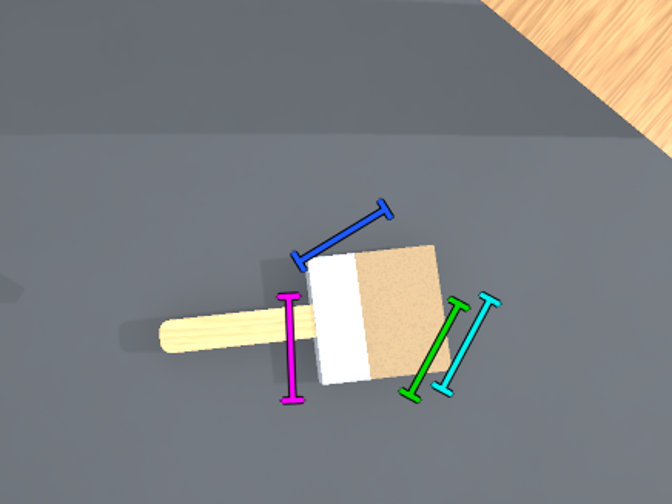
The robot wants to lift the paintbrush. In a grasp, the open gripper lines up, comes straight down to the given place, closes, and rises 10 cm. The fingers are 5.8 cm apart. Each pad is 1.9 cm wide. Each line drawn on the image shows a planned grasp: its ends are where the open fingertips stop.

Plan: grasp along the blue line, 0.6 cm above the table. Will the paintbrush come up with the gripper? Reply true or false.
false
